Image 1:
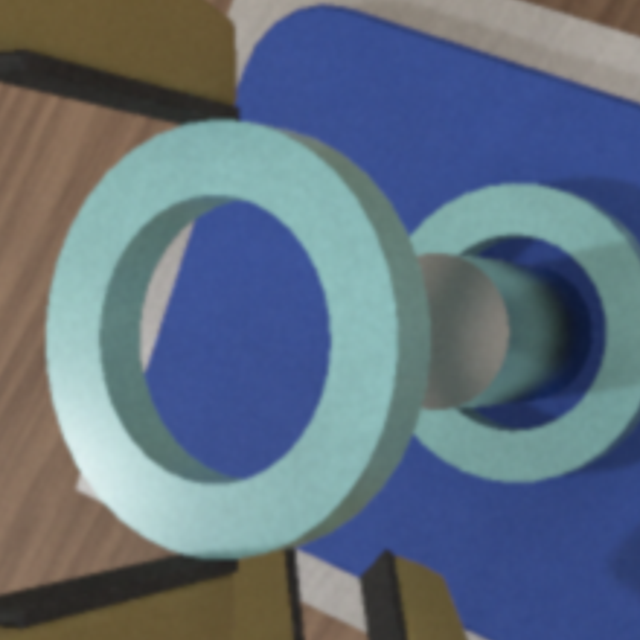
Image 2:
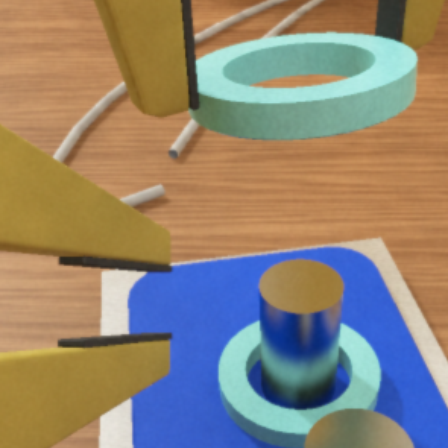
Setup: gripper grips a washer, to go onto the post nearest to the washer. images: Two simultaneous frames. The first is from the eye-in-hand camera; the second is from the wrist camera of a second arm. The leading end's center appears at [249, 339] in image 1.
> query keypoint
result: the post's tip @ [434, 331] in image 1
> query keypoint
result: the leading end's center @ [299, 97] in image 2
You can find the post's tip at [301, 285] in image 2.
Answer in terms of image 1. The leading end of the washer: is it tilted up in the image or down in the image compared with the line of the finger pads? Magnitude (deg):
0°
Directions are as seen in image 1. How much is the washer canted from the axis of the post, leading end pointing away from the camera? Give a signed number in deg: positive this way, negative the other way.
-7
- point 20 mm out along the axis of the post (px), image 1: [354, 330]
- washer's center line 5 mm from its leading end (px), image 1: [213, 339]
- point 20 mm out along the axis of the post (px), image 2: [303, 199]
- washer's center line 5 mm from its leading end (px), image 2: [298, 66]
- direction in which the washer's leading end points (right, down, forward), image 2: [0.10, 0.82, 0.57]
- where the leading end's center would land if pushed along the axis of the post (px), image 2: [295, 284]
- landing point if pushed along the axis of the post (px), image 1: [428, 340]
